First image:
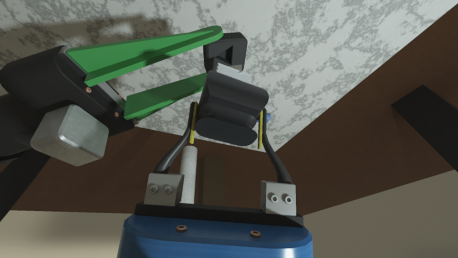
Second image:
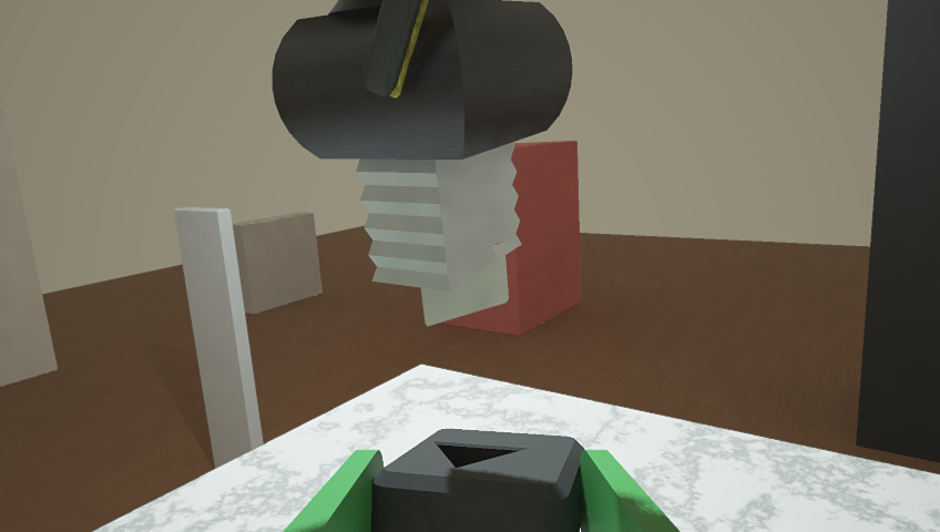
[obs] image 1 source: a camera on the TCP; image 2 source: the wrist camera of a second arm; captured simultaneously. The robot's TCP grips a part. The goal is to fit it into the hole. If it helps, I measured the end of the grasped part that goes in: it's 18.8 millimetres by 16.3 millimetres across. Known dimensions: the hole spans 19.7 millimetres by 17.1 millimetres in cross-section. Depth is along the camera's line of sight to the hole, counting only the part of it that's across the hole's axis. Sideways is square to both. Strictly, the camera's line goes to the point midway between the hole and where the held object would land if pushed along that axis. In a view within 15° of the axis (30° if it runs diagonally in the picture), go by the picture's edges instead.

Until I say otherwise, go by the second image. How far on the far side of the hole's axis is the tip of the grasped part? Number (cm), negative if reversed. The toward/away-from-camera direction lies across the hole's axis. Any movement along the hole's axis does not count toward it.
-0.43
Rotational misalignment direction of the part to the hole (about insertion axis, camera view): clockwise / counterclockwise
clockwise
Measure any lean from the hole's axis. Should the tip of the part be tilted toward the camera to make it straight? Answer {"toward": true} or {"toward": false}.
{"toward": true}
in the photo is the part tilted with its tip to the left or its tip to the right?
right
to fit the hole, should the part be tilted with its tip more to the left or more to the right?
left
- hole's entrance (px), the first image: x=226, y=56
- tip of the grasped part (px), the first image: x=231, y=71
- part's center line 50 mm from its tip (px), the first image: x=228, y=112
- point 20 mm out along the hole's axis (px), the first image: x=233, y=67
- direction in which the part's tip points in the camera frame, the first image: [0.06, -0.77, 0.63]
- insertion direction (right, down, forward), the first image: [-0.31, -0.75, 0.58]
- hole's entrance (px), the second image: x=472, y=451
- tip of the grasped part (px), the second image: x=456, y=306
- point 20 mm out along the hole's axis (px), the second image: x=473, y=355
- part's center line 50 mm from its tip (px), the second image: x=428, y=48
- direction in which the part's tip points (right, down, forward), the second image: [0.09, 0.94, 0.32]
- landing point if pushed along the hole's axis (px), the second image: x=454, y=457
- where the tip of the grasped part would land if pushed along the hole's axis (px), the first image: x=221, y=54
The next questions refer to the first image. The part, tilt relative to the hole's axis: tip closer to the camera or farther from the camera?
farther
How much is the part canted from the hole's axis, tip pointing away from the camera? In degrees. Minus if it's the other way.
11.9
